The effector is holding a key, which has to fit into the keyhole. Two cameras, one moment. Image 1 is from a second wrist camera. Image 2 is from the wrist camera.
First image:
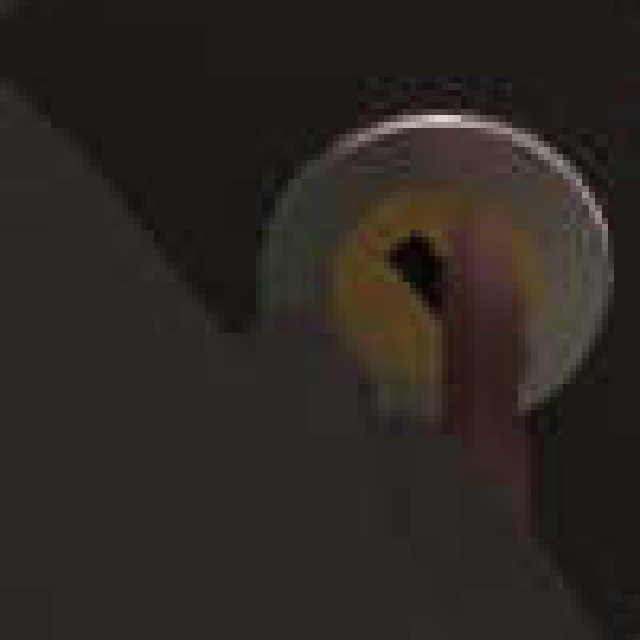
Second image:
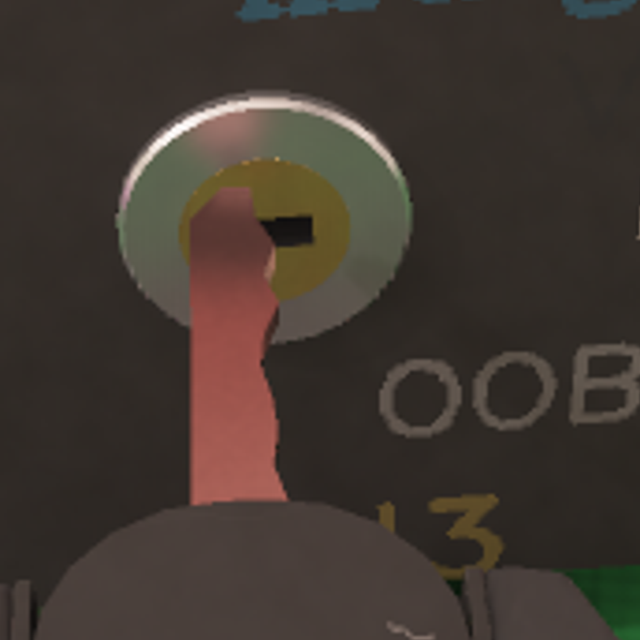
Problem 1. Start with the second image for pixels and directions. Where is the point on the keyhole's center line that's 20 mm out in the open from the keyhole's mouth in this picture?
(273, 429)
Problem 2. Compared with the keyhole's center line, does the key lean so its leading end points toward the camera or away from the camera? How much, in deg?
6 deg toward
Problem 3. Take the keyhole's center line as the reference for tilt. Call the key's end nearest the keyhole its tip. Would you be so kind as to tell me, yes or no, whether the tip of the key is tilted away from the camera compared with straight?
No
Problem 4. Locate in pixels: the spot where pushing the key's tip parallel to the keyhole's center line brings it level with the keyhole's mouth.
(235, 176)
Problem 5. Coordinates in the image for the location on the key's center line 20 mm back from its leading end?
(243, 423)
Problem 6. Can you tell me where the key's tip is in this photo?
(236, 198)
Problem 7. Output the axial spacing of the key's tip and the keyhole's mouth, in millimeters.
3
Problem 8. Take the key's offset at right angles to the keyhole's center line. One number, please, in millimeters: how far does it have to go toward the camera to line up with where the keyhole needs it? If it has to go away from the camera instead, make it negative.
-5 mm
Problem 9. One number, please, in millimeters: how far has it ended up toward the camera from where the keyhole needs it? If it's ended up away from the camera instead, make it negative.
+5 mm
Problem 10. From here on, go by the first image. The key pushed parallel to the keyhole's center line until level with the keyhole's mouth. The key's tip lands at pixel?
(486, 214)
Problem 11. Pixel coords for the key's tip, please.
(490, 234)
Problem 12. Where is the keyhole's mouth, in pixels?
(436, 283)
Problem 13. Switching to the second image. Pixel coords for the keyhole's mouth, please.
(264, 233)
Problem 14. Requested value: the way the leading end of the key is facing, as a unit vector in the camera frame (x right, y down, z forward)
[-0.01, -0.83, 0.55]
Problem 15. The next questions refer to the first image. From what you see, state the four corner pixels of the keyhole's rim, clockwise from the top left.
(382, 255), (417, 229), (489, 311), (454, 337)
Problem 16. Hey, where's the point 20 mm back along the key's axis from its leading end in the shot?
(490, 437)
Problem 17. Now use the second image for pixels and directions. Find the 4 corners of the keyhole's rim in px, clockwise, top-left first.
(214, 222), (312, 214), (313, 244), (218, 252)
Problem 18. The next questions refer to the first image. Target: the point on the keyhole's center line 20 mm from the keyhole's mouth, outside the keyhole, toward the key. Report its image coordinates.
(460, 468)
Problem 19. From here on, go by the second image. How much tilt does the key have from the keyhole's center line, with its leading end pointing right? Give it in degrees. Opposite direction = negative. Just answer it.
0
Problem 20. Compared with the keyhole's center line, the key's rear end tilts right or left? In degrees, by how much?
0 deg
